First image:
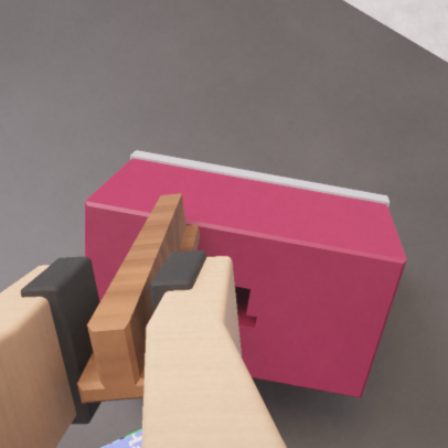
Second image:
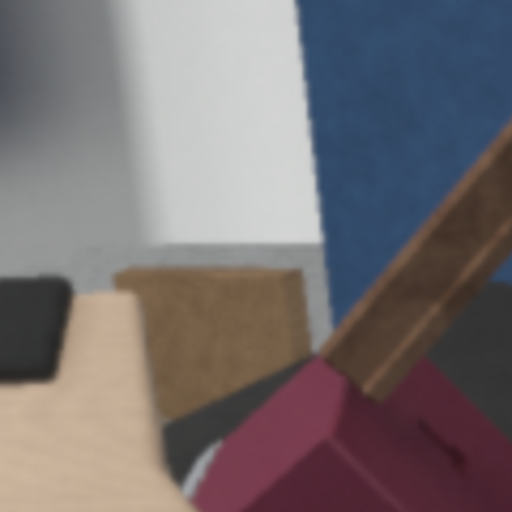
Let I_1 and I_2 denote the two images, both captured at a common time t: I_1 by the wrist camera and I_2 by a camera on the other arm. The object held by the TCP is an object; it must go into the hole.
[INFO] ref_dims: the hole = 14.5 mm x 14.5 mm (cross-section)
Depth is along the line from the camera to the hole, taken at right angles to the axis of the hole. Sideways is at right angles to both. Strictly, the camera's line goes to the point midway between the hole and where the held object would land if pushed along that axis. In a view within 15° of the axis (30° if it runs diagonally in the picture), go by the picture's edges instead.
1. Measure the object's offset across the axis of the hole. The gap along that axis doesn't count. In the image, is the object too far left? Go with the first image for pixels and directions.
Yes

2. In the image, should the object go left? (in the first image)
No

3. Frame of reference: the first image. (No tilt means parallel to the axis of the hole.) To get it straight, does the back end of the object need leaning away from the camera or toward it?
Away from the camera

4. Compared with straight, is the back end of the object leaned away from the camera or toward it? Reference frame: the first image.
Toward the camera

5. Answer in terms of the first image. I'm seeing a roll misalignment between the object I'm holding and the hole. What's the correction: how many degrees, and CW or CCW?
14° CW

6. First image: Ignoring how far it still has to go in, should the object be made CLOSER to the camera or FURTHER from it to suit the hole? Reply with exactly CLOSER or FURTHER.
FURTHER

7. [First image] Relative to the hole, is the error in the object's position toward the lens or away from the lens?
Toward the lens

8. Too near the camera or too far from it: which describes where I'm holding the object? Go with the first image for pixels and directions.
Too near the camera.

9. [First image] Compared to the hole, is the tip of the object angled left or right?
Left.
